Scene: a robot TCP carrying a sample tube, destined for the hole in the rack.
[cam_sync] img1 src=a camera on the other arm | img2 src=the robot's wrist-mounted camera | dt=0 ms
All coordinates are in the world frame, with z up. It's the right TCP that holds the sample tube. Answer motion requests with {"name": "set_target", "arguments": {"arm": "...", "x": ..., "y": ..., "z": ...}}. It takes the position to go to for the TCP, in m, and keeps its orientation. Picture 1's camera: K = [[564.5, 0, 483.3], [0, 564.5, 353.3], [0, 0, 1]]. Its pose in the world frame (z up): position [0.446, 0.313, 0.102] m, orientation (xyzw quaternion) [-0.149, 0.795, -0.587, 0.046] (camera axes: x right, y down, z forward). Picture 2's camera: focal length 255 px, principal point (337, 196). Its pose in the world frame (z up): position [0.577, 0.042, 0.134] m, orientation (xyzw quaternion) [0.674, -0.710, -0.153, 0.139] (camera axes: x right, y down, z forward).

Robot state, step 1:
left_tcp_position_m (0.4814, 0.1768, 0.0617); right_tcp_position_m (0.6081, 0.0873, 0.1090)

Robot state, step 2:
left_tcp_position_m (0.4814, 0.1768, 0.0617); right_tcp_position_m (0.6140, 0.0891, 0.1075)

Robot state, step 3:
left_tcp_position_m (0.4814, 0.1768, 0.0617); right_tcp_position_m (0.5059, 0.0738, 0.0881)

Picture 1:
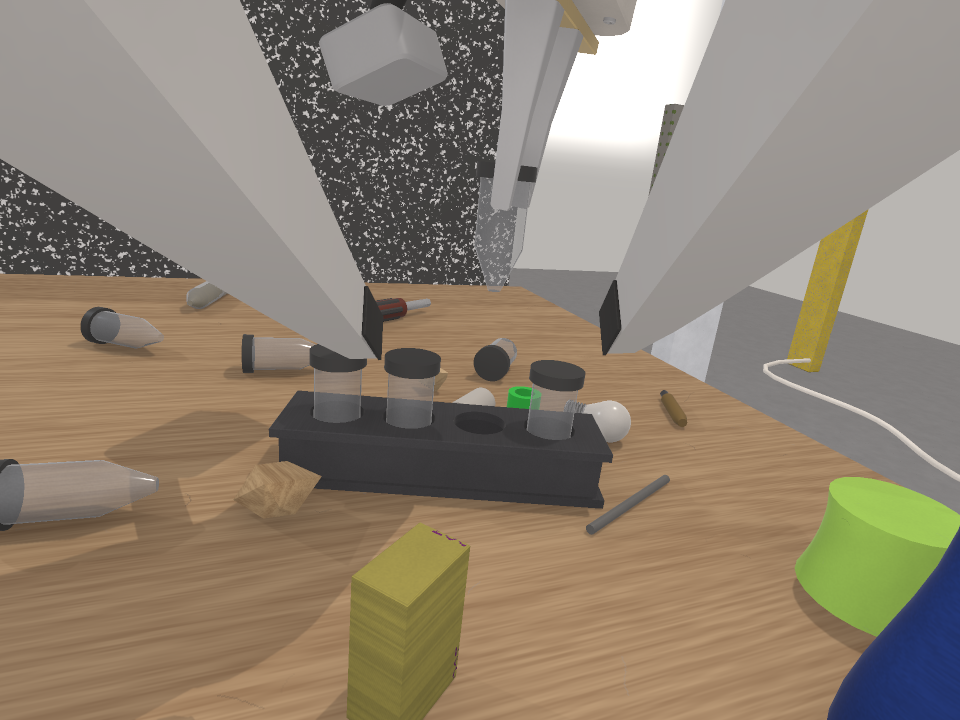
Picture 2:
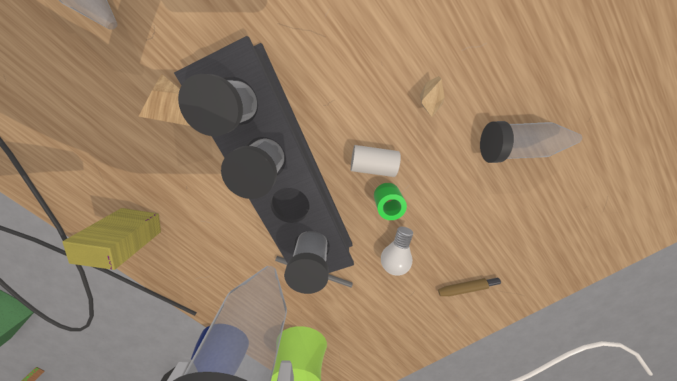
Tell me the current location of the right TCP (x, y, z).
(0.5059, 0.0738, 0.0881)
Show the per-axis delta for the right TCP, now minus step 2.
(-0.1081, -0.0153, -0.0194)
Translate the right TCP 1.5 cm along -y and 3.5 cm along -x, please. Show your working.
Now at (0.5059, 0.0738, 0.0881)
Move by (-0.0350, -0.0150, 0.0000)
x: 0.5059 - 0.0350 = 0.4709
y: 0.0738 - 0.0150 = 0.0588
z: 0.0881 + 0.0000 = 0.0881
So: {"name": "set_target", "arguments": {"arm": "right", "x": 0.4709, "y": 0.0588, "z": 0.0881}}
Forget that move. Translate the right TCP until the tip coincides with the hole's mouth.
{"name": "set_target", "arguments": {"arm": "right", "x": 0.5050, "y": 0.0771, "z": 0.0252}}
